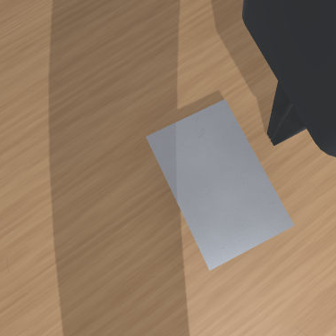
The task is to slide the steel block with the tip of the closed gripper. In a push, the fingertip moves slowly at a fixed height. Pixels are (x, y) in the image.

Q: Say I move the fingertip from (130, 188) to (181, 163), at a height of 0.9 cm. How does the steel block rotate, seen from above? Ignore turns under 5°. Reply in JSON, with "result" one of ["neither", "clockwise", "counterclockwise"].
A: {"result": "clockwise"}
